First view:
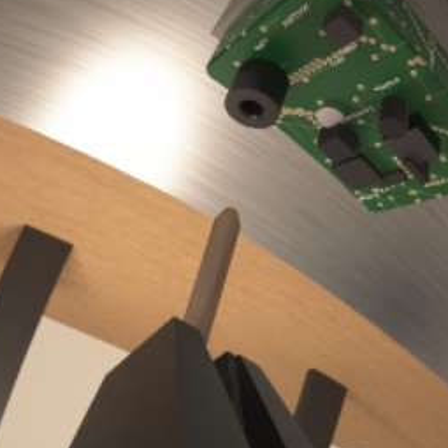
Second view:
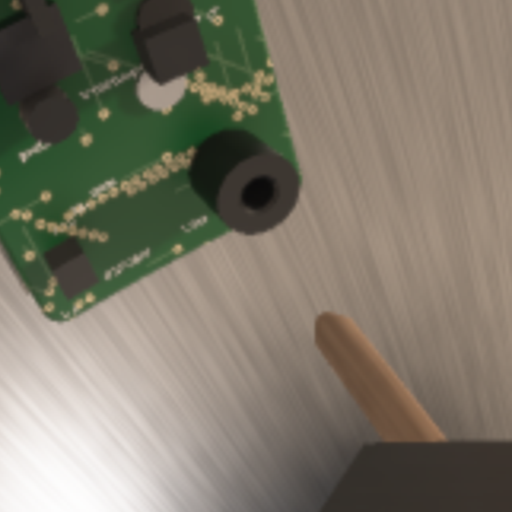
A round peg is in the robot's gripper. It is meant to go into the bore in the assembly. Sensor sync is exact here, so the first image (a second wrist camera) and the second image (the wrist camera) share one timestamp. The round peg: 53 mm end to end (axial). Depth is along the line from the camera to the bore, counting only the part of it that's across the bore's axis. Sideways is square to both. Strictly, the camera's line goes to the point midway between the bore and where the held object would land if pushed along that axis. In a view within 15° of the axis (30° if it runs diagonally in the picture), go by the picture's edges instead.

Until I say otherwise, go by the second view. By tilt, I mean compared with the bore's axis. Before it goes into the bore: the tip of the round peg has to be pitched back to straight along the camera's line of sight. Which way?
Toward the lens
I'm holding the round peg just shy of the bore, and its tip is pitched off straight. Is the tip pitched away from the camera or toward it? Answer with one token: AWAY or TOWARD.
AWAY
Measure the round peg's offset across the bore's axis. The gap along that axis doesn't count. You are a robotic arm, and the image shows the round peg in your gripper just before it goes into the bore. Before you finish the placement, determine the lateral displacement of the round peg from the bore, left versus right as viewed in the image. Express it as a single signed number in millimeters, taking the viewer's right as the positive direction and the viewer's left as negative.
-5.6 mm
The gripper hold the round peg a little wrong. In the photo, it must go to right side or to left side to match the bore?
Right side
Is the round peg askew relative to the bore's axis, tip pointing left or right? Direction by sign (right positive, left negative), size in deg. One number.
4
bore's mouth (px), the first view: (251, 109)
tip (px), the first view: (231, 211)
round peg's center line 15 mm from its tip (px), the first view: (210, 279)
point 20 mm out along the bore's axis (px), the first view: (227, 170)
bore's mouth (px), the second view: (259, 195)
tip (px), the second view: (324, 320)
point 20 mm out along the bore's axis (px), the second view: (324, 253)
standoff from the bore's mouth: 32.6 mm
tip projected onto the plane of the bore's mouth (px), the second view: (218, 209)
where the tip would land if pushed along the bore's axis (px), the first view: (272, 99)
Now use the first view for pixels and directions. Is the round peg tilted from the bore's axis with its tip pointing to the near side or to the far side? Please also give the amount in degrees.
4° to the far side
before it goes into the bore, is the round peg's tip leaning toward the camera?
no
